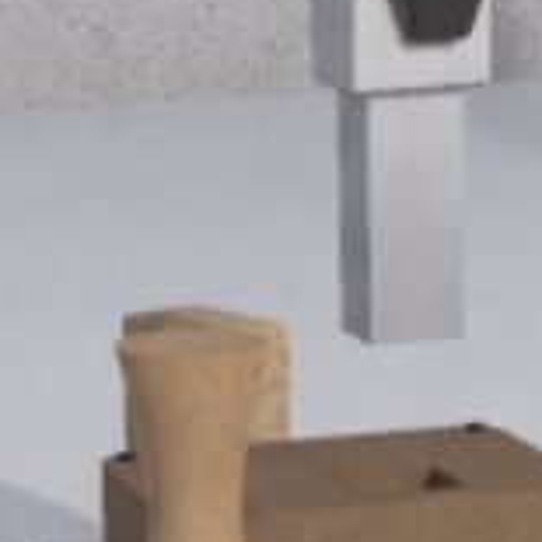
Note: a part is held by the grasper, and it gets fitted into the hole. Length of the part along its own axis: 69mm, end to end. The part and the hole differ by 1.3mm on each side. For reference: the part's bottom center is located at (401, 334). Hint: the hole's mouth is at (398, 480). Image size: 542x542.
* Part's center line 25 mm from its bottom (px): (400, 204)
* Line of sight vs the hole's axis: 77°
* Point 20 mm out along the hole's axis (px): (397, 379)
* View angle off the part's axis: 79°
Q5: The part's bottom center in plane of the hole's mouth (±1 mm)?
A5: No
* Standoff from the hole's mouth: 28.9 mm
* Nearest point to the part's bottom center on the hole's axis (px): (397, 333)
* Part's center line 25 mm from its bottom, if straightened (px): (401, 204)
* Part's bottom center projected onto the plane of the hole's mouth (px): (402, 480)
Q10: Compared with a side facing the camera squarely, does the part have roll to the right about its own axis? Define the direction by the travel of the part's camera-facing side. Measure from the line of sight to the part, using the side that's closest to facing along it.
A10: Yes
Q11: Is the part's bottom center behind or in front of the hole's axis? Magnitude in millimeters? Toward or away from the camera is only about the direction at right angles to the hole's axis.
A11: Hard to tell from this view: probably between 7.0 mm in front and 7.0 mm behind. I'd look again from closer, or from another side.
